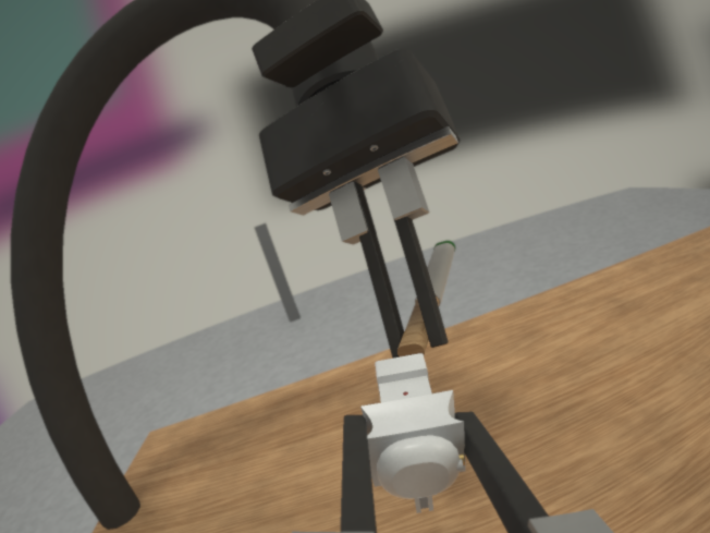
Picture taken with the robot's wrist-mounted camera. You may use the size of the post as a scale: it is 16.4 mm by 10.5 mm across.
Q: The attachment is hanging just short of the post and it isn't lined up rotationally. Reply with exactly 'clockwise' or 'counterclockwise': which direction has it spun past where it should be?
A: clockwise
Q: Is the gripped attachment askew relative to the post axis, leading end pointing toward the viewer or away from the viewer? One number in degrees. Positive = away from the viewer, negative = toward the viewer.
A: 12.5
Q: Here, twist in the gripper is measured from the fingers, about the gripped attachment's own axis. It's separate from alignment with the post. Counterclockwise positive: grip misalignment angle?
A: +11.1°
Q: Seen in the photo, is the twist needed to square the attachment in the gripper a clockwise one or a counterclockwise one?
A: It's a clockwise twist.
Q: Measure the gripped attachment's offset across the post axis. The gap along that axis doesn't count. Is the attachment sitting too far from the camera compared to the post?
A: No
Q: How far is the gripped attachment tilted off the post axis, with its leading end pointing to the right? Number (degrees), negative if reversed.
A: -16.9
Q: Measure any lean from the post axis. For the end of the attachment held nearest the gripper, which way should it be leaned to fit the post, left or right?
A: left
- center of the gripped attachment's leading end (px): [401, 371]
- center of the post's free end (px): [410, 352]
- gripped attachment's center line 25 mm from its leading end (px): [407, 404]
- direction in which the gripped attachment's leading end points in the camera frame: [0.00, -0.49, 0.87]
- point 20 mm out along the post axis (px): [402, 375]
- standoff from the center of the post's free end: 33.9 mm
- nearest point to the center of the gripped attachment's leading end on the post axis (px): [396, 393]
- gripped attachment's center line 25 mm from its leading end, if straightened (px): [387, 408]
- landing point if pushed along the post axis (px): [415, 331]
